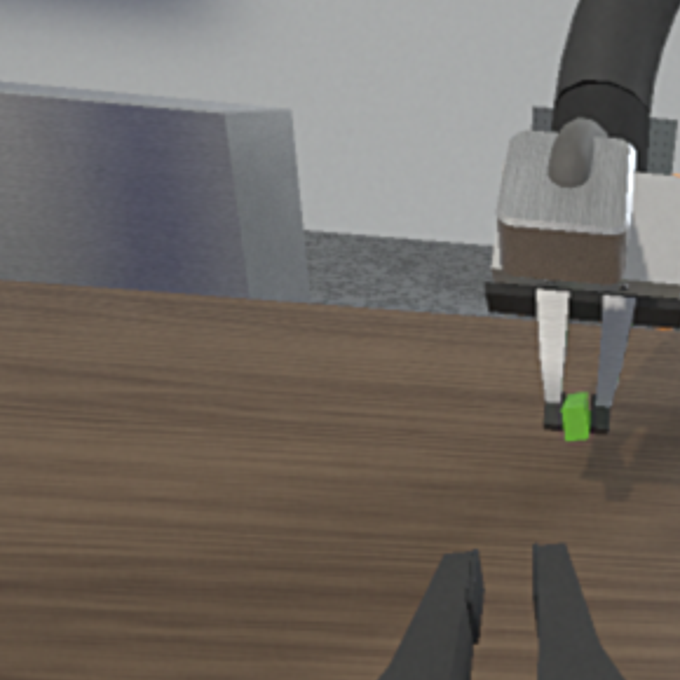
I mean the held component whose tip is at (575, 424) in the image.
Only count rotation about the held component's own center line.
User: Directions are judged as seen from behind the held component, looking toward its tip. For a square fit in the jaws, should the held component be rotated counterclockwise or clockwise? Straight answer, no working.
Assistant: Counterclockwise

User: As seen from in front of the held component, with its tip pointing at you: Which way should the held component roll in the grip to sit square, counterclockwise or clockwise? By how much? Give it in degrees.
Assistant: Clockwise, 11.4°
